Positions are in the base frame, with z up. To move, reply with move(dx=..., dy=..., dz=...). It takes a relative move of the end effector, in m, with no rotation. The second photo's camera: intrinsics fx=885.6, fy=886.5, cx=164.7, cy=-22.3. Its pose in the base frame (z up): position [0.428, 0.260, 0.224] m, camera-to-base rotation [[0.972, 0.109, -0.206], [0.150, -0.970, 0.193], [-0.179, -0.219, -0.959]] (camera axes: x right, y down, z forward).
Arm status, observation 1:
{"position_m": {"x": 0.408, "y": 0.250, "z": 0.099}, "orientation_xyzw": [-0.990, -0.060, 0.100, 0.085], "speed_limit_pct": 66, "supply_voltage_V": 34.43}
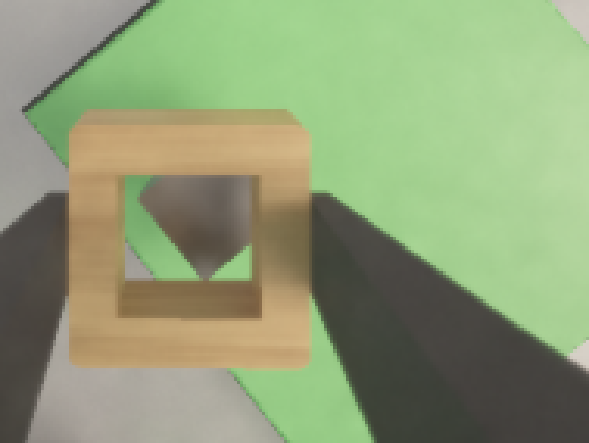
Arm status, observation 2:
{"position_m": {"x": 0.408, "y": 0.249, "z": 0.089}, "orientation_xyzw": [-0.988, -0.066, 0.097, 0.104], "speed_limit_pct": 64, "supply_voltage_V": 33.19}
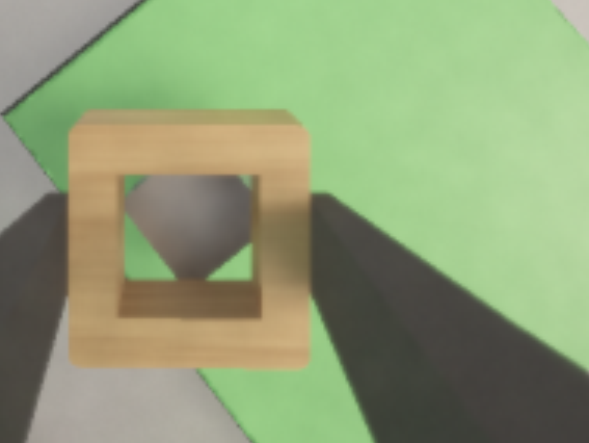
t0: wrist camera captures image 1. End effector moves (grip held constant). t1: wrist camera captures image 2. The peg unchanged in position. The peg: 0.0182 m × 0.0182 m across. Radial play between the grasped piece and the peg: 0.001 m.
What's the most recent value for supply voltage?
33.19 V
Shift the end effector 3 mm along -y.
move(dx=0.000, dy=-0.003, dz=0.000)
